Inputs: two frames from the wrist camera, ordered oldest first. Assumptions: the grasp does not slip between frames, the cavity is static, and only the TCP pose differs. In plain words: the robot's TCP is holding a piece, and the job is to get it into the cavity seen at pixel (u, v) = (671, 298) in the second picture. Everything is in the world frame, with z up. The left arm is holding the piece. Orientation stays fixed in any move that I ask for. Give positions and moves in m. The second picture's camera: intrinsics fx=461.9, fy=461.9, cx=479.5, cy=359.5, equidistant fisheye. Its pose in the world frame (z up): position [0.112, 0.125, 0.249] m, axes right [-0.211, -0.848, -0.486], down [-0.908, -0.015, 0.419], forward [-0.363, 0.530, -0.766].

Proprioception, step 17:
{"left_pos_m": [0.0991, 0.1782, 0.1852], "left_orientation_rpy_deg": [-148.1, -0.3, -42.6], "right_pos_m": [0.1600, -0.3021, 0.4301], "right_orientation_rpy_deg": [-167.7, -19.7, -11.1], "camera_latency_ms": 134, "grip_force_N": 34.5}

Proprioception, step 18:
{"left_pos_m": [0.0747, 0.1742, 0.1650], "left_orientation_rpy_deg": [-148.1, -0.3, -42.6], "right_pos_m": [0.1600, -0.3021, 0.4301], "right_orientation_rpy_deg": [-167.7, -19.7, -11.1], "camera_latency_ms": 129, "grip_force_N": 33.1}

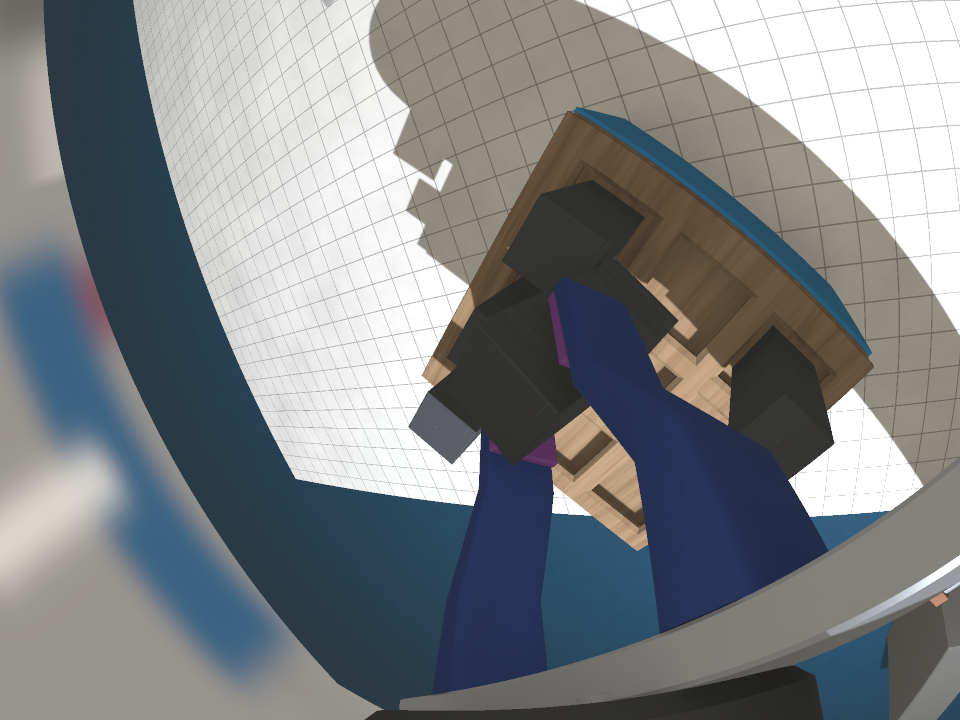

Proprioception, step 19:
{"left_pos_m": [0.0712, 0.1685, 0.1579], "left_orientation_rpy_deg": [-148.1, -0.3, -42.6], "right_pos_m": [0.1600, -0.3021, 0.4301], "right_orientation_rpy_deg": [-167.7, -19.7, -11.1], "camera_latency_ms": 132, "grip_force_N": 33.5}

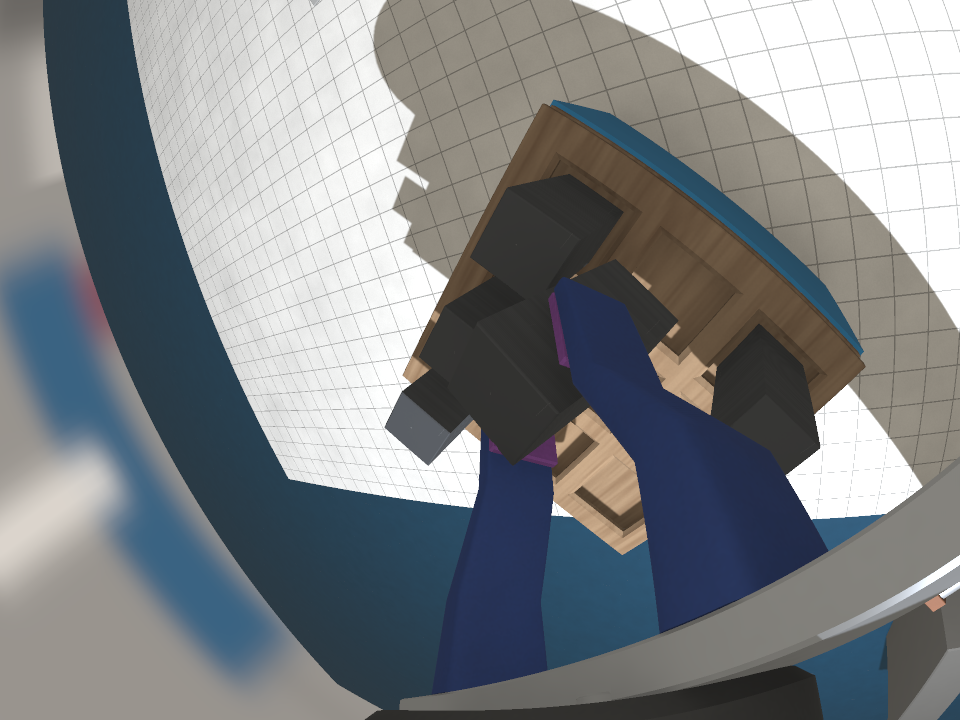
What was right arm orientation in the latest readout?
[-167.7, -19.7, -11.1]
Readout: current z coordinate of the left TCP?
0.1579 m
